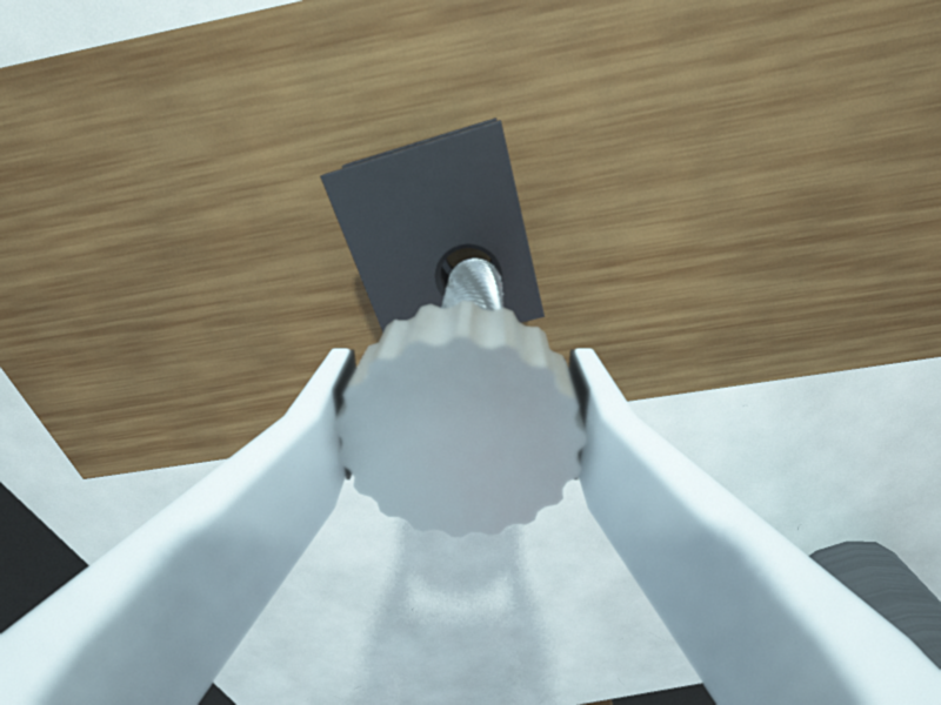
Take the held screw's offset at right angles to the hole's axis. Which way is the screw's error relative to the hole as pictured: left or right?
Right
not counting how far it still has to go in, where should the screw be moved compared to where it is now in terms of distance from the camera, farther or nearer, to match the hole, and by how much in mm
nearer, 1.7 mm
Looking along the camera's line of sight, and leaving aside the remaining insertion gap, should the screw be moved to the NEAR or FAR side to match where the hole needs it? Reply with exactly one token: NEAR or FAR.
NEAR
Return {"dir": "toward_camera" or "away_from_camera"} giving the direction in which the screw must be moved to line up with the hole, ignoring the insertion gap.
{"dir": "toward_camera"}
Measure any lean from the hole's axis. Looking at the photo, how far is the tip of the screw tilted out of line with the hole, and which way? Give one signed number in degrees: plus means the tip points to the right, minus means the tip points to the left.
2°
